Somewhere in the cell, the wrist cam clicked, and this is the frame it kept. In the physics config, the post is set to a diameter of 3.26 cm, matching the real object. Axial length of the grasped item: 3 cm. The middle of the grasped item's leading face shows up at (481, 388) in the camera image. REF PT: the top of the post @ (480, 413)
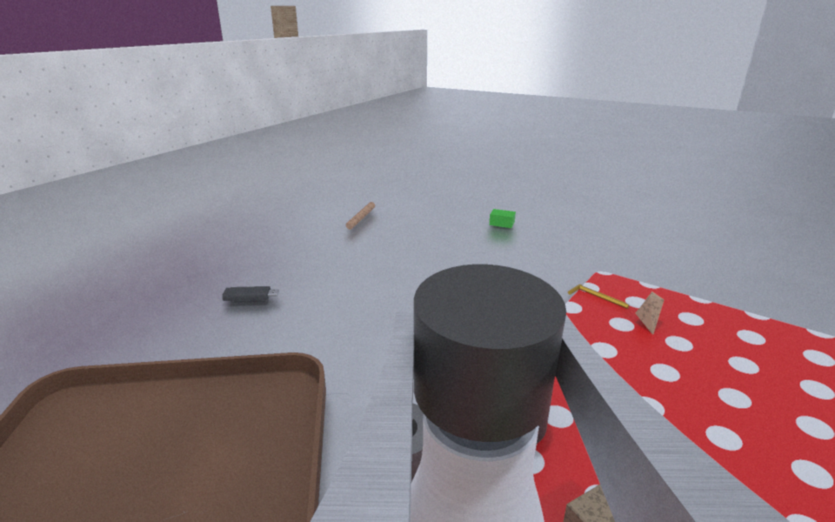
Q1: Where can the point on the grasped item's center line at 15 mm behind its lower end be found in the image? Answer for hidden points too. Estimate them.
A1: (484, 346)

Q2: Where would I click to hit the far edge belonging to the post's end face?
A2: (483, 378)

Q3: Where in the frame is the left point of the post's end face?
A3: (426, 407)

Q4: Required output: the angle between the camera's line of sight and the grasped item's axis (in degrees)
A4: 47

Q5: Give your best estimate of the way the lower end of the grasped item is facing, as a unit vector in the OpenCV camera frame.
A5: [0.00, 0.87, 0.49]

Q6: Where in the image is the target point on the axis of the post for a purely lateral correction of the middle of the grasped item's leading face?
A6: (482, 394)

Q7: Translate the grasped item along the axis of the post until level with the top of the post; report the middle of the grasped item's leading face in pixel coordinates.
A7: (479, 408)

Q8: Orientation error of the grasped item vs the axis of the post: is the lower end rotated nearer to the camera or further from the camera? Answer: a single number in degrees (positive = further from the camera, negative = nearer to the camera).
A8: 2

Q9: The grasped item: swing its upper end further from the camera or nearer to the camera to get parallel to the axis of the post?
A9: further

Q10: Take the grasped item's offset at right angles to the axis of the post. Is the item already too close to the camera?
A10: No

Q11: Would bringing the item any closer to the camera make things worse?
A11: No

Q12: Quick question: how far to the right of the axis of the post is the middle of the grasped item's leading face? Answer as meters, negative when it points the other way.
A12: -0.0004

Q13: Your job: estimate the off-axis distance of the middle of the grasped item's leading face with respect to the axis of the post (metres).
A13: 0.0022
